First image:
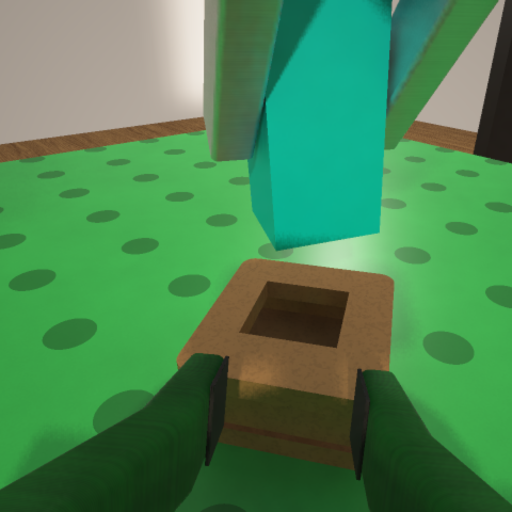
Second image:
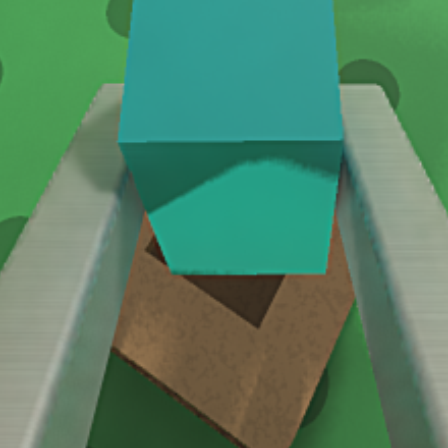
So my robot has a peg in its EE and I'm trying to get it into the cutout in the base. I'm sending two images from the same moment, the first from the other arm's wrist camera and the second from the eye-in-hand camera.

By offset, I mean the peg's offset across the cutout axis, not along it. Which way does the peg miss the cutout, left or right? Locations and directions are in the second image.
right
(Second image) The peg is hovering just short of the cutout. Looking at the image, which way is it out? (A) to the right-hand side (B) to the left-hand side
A
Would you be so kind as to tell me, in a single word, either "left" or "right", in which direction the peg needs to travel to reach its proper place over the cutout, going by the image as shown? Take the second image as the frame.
left
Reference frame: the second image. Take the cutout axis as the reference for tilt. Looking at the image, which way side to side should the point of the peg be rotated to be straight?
Left
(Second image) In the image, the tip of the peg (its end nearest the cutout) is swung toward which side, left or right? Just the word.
right
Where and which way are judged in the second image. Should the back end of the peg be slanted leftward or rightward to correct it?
It should be slanted rightward.
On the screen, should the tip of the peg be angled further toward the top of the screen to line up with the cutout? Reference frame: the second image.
Yes
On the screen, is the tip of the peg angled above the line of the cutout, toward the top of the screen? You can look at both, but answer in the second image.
No
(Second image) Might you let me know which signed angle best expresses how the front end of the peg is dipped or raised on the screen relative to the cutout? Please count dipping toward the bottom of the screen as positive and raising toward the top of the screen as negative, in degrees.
+2°
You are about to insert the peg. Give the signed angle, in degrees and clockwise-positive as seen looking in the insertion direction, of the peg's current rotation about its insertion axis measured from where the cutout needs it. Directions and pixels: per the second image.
-30°
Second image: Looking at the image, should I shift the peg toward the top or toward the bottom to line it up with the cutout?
Shift it toward the top of the image.
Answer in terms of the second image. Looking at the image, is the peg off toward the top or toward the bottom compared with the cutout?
It's off toward the bottom of the image.
